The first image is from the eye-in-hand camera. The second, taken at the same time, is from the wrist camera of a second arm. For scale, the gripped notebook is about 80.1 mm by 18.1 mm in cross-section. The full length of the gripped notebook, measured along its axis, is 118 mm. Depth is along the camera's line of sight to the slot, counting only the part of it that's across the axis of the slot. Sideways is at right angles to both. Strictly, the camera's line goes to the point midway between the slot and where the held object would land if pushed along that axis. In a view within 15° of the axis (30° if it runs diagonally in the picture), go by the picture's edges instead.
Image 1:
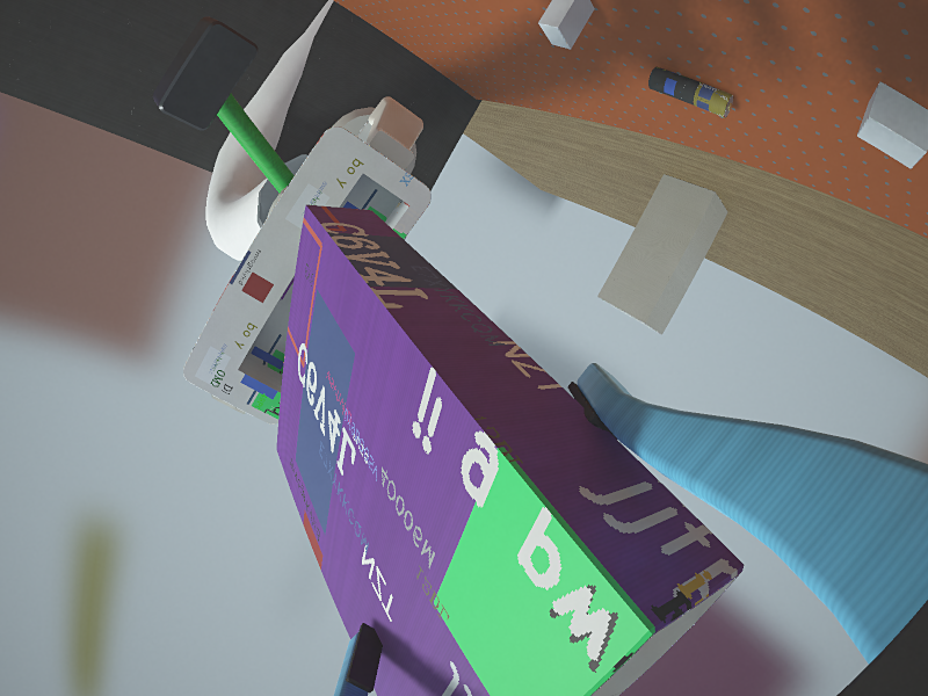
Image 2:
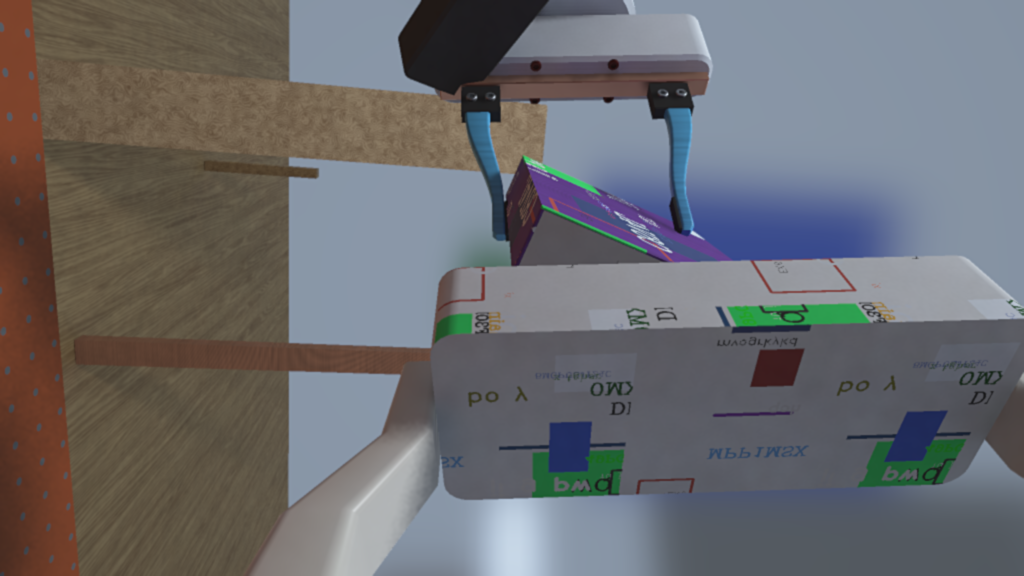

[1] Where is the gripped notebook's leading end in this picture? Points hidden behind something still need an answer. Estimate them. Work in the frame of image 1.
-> [315, 340]
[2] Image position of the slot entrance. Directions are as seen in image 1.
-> [318, 289]
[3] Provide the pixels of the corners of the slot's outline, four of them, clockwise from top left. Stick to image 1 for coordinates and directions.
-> [363, 173], [409, 205], [283, 394], [237, 369]
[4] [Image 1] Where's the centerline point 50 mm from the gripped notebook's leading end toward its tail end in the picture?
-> [377, 458]
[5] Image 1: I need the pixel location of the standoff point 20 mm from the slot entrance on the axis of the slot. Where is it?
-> [318, 309]
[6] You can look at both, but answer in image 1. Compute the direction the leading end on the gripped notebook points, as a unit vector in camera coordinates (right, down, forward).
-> [-0.48, -0.52, 0.71]
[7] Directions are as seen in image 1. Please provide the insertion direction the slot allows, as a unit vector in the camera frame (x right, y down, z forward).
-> [-0.26, -0.40, 0.88]
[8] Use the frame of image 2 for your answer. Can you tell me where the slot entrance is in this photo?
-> [676, 370]
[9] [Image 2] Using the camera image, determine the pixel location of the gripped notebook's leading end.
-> [671, 300]
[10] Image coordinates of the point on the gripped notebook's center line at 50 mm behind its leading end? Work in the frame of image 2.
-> [631, 251]
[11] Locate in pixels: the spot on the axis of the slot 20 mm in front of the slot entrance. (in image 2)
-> [656, 313]
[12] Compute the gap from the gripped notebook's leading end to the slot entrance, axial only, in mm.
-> 29.2 mm
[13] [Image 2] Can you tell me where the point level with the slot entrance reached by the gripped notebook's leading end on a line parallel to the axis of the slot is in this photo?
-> [702, 379]
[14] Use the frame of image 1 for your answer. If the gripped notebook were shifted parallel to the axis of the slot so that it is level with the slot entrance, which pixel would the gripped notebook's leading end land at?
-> [316, 308]
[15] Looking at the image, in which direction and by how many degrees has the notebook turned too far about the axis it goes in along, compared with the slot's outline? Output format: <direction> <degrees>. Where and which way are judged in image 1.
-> counterclockwise 25
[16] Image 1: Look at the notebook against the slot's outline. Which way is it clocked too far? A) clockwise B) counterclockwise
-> B
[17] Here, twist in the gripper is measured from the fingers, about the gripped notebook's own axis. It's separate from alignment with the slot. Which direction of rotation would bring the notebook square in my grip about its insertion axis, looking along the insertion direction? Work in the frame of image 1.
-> Clockwise
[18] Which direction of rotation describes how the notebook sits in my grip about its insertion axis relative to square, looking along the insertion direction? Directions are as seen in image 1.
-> Counterclockwise
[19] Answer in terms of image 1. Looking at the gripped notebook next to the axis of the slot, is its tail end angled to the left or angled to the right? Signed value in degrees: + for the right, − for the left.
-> +15
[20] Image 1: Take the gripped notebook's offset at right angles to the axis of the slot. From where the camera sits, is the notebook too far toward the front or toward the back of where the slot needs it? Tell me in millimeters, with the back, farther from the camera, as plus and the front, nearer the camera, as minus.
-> +6.5 mm
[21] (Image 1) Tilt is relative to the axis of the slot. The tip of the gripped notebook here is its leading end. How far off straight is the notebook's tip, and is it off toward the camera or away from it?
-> 9°, toward the camera
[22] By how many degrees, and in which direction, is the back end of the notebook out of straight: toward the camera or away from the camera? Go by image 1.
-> 9°, away from the camera
